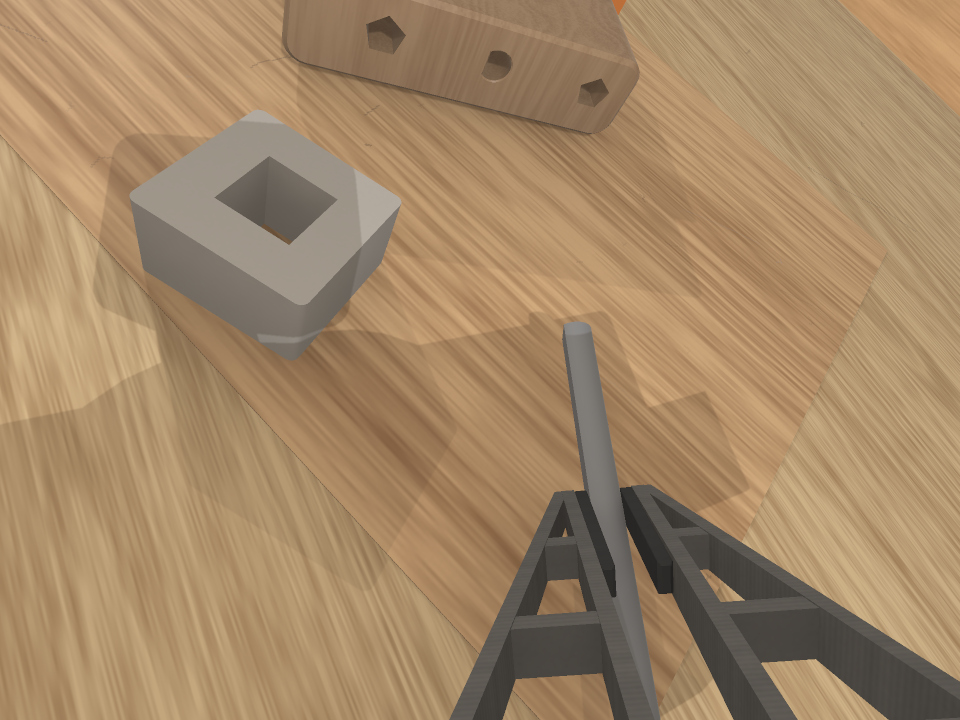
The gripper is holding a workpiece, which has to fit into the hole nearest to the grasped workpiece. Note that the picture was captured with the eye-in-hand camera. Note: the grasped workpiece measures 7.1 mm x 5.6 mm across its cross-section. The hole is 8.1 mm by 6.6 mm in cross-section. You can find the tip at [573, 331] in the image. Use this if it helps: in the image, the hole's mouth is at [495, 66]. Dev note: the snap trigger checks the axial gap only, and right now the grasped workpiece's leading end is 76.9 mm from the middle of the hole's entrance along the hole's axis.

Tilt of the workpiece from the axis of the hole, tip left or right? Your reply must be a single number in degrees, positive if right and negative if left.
3
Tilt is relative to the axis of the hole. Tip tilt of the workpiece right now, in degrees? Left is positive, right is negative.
-3°
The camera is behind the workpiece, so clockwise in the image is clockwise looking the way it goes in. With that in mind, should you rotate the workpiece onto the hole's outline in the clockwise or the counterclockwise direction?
Rotate it in the clockwise direction.
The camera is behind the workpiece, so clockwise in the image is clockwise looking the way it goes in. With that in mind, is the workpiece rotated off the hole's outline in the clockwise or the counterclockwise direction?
It's rotated off in the counterclockwise direction.
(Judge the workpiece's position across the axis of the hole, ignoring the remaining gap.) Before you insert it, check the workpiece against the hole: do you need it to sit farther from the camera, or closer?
Closer
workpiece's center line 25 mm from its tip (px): [592, 451]
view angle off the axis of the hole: 35°
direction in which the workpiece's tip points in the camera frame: [-0.06, -0.88, 0.48]
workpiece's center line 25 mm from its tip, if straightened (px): [600, 449]
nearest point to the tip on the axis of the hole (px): [547, 317]
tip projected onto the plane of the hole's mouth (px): [517, 85]
